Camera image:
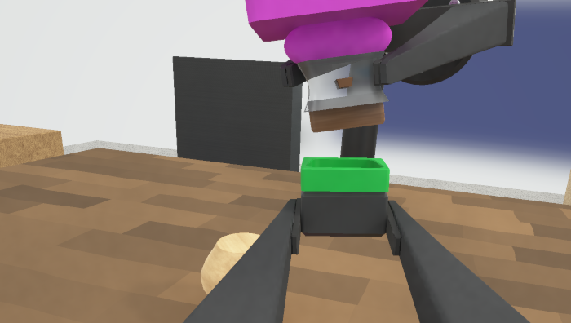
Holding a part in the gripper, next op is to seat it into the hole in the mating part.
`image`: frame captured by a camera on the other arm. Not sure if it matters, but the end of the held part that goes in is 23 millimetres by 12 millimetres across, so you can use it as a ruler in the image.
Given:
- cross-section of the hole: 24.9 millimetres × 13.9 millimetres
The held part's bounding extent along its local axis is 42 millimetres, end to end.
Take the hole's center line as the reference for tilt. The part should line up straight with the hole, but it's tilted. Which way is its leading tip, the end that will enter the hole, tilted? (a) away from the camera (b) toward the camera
b
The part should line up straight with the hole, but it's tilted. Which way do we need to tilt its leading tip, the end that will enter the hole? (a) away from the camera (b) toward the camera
a
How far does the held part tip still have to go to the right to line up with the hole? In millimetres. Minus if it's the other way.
-1
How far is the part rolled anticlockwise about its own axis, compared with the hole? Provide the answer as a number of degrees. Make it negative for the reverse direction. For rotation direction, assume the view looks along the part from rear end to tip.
1
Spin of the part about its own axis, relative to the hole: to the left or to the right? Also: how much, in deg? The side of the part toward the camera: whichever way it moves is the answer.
1° right
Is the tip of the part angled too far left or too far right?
Too far right
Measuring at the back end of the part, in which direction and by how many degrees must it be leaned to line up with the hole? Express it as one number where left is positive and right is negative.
-8°
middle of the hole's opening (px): [344, 162]
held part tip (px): [347, 127]
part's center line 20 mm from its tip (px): [339, 62]
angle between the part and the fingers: 78°
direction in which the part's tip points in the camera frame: [0.13, 0.97, 0.21]
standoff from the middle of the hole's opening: 13 mm
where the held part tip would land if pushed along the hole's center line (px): [346, 165]
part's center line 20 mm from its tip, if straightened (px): [349, 61]
